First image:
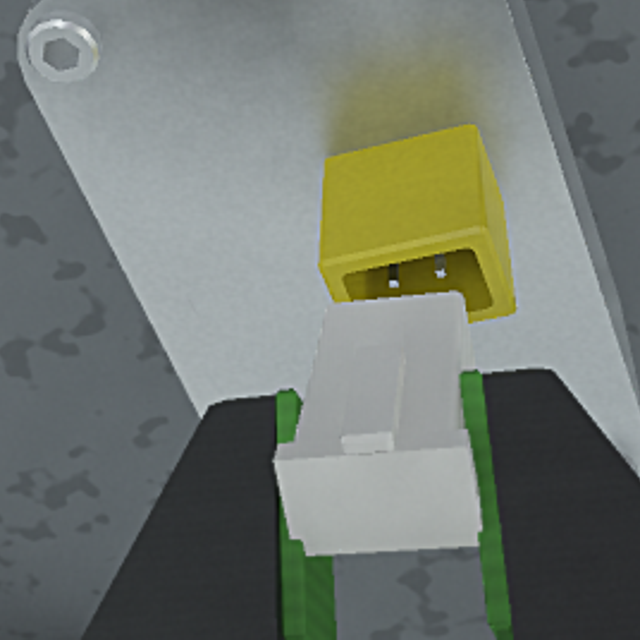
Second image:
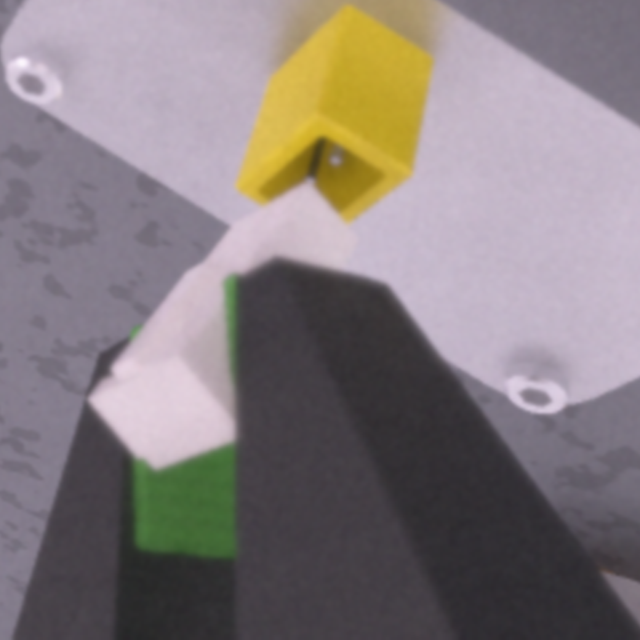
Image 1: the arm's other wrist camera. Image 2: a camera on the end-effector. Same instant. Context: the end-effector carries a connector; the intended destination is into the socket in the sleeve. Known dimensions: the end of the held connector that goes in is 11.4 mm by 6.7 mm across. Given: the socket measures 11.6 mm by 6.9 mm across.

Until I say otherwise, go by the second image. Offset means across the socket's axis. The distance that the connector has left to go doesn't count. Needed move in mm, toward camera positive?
1.2 mm
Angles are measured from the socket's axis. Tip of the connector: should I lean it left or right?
Left.
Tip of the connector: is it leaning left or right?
Right.
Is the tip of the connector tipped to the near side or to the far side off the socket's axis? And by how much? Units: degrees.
Far side, 7 degrees
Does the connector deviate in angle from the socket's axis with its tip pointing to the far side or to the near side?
Far side
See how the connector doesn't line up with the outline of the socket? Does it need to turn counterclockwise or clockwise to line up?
counterclockwise
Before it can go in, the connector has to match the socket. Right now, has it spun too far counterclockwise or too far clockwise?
clockwise
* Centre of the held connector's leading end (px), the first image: x=399, y=333
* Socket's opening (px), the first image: x=417, y=291
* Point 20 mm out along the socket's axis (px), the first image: x=424, y=488
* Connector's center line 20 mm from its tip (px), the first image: x=381, y=481
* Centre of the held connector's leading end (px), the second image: x=295, y=231
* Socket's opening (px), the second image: x=319, y=183
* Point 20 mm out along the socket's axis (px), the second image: x=267, y=382
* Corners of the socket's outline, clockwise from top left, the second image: x=254, y=191, x=321, y=133, x=389, y=175, x=317, y=230
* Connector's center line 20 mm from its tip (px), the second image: x=178, y=394
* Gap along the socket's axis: 4.9 mm
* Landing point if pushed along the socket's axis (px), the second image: x=306, y=188
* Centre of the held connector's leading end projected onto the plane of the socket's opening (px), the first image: x=399, y=291
